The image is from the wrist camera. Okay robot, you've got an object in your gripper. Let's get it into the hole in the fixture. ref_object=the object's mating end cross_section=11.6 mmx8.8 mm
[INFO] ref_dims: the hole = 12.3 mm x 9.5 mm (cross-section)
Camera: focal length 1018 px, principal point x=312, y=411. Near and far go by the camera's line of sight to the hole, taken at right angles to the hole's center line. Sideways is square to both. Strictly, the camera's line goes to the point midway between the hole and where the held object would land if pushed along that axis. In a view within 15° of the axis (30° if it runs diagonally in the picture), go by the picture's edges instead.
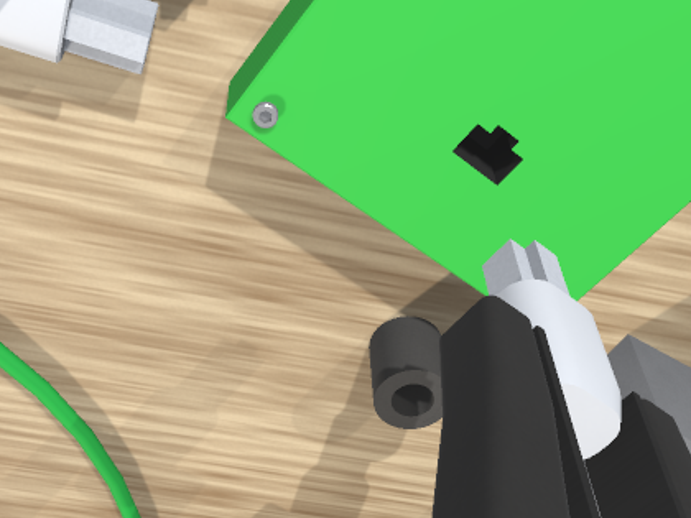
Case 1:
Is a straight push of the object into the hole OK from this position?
Yes. It's lined up and straight, so push it straight in.
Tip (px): x=520, y=269
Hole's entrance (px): x=487, y=155
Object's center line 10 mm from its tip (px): x=531, y=304
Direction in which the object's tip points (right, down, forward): [-0.01, -0.66, 0.75]
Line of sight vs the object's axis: 35.4°
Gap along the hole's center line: 39.3 mm
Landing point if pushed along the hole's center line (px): x=488, y=156
